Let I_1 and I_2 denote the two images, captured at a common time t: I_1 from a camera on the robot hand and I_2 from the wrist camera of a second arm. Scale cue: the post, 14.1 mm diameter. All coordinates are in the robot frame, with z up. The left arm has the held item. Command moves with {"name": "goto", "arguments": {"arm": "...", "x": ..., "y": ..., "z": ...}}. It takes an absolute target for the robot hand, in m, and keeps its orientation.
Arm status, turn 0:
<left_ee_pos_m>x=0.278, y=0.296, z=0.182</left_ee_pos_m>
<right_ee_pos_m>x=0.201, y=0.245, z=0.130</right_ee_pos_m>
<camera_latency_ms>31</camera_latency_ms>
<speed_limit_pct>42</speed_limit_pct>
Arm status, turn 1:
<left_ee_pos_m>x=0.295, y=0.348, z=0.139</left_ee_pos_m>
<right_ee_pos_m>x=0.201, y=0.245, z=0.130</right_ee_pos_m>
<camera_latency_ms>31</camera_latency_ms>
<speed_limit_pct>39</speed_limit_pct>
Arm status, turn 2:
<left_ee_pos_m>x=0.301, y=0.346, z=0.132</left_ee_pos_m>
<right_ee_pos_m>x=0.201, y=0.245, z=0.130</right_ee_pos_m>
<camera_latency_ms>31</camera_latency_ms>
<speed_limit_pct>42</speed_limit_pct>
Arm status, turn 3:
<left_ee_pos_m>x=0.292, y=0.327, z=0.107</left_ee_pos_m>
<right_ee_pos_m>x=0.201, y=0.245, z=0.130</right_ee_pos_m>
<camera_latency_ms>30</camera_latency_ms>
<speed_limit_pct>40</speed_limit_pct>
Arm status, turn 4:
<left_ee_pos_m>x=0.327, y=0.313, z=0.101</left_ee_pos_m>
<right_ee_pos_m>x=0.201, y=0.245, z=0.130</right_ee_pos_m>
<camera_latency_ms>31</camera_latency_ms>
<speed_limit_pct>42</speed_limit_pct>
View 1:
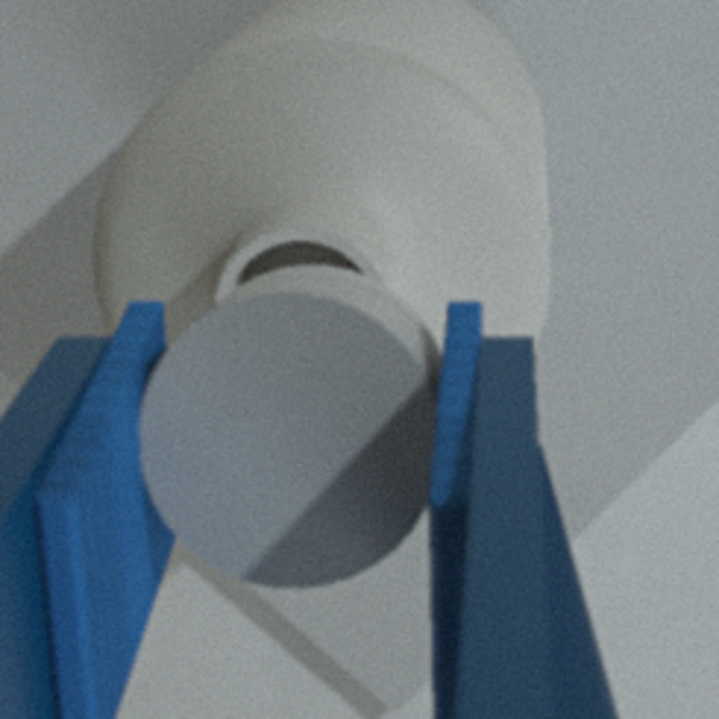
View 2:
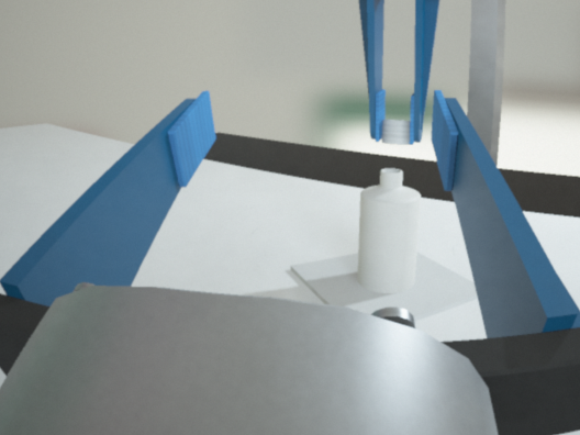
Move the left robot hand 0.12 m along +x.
{"name": "goto", "arguments": {"arm": "left", "x": 0.447, "y": 0.313, "z": 0.101}}
